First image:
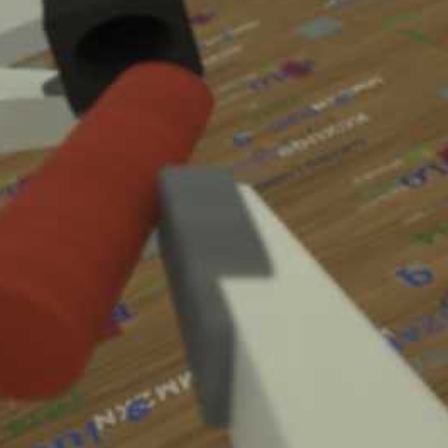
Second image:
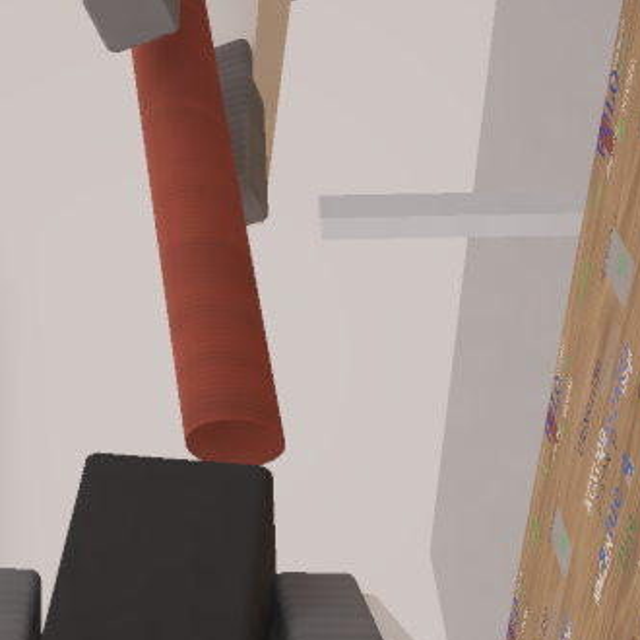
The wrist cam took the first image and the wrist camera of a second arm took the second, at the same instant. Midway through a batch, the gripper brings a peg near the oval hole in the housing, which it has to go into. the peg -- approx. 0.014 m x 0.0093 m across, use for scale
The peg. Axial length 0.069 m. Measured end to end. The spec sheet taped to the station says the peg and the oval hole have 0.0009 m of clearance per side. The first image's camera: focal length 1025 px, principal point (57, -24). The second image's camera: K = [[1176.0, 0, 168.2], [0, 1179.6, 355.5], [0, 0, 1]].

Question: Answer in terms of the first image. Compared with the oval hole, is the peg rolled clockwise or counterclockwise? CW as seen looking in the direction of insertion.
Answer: clockwise

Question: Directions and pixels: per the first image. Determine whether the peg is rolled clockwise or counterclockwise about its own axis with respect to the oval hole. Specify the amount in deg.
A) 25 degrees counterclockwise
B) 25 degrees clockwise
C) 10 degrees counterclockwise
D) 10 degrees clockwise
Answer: B

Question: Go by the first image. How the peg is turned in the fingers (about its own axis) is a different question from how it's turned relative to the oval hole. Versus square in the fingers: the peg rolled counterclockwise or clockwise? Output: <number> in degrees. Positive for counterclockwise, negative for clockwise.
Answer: -8

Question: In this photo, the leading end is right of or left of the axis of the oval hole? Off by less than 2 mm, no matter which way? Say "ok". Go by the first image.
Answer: right

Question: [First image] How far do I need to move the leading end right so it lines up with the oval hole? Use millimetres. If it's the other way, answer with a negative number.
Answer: -4.2

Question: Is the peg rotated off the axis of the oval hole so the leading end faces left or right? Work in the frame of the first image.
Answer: right

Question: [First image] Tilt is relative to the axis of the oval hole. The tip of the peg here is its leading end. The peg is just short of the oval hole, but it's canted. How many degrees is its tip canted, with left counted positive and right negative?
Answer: -15°

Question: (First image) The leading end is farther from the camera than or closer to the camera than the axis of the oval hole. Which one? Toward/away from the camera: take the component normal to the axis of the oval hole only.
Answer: farther

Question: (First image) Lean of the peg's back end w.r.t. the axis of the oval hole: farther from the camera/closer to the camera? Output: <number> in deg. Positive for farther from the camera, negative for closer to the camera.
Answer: -14

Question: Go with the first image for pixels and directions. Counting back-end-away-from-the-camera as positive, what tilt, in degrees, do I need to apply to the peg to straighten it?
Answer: 14 degrees

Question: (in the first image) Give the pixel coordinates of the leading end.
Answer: (164, 96)

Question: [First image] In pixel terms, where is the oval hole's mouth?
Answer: (124, 49)

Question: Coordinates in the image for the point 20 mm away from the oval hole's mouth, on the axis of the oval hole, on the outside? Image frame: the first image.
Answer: (136, 111)

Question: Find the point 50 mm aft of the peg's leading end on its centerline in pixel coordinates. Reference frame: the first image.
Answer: (64, 242)

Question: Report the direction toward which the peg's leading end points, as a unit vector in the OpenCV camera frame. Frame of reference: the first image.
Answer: [0.29, -0.16, 0.94]

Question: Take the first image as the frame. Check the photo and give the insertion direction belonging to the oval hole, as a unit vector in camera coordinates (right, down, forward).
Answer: [-0.02, -0.34, 0.94]

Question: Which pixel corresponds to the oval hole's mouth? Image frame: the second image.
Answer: (187, 523)

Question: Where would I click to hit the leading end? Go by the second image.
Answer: (236, 444)

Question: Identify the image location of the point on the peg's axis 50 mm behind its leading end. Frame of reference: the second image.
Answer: (176, 70)

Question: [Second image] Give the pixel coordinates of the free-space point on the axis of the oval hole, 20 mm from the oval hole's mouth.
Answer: (215, 361)

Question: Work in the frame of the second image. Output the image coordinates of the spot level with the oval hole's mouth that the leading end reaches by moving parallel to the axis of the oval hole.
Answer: (220, 549)

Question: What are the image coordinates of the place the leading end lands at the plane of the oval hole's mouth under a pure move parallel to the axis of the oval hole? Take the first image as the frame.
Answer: (155, 59)

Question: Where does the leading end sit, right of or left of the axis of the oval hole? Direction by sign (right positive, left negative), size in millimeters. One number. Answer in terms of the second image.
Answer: 3.5

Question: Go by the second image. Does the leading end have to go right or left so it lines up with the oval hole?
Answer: left
